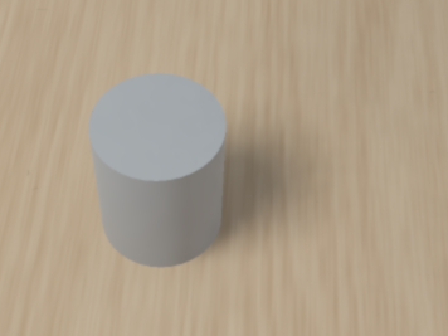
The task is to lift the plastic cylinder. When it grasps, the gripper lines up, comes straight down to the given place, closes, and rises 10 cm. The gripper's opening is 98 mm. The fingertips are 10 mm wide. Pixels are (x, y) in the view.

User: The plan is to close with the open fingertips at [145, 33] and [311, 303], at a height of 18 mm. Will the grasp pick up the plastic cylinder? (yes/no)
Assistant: no
